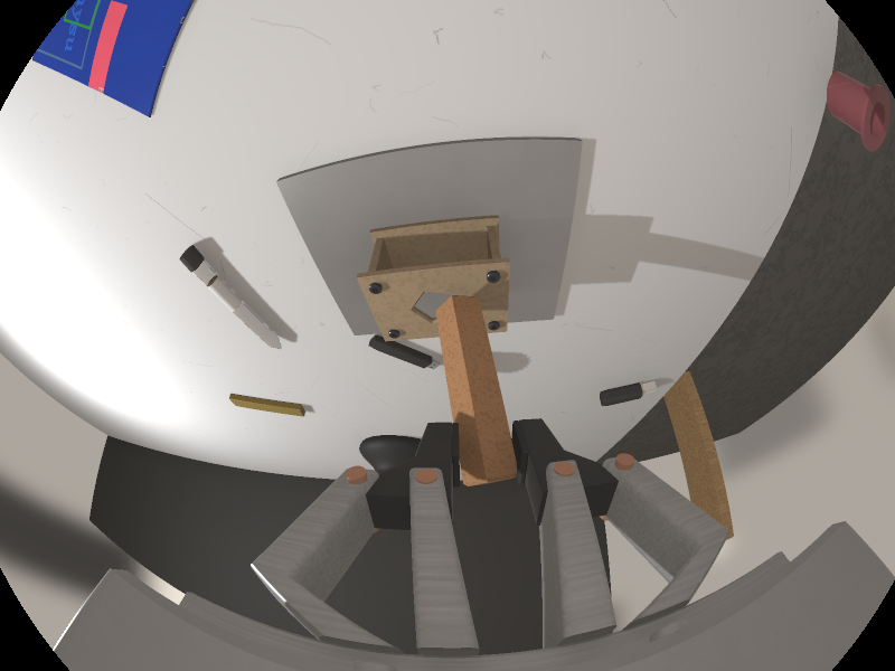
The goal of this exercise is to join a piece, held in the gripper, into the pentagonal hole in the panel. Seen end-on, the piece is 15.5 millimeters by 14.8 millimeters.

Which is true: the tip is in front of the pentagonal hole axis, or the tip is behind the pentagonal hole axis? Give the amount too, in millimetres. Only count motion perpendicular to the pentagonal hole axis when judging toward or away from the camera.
5.9 mm in front
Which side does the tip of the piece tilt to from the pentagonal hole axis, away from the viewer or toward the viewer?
Toward
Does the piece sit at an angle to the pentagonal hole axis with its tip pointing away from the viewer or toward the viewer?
Toward
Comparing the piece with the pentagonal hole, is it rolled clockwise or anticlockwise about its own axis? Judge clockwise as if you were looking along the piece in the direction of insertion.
Clockwise
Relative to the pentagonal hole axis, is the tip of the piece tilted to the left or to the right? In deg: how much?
8° left
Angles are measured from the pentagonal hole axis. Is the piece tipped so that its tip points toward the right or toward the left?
Its tip points toward the left.
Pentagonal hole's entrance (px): (436, 307)
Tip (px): (458, 305)
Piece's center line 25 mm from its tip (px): (471, 371)
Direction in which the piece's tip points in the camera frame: [-0.15, -0.87, 0.48]
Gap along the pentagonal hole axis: 4.6 mm
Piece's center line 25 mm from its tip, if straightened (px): (461, 367)
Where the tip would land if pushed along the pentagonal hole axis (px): (458, 296)
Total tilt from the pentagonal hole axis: 11°
